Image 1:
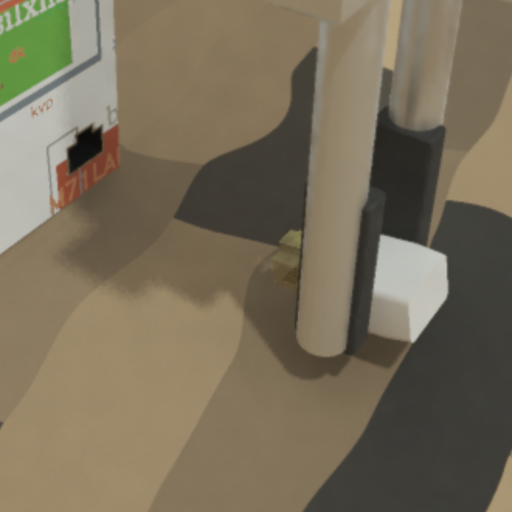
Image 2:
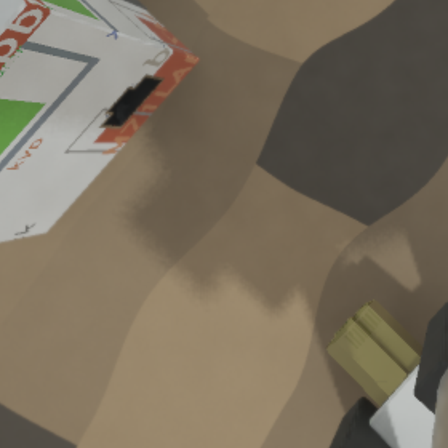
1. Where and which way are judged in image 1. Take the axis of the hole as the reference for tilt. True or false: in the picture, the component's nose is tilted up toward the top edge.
False

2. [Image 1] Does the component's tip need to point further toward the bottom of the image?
No

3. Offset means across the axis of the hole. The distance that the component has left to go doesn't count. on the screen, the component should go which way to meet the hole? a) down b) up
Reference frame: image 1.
b

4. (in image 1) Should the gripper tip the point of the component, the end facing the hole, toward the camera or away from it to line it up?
Toward the camera

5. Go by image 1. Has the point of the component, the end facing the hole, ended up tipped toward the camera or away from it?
Away from it

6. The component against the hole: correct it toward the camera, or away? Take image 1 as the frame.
away

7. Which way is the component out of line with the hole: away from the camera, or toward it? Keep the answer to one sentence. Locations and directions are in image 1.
It is out of line toward the camera.
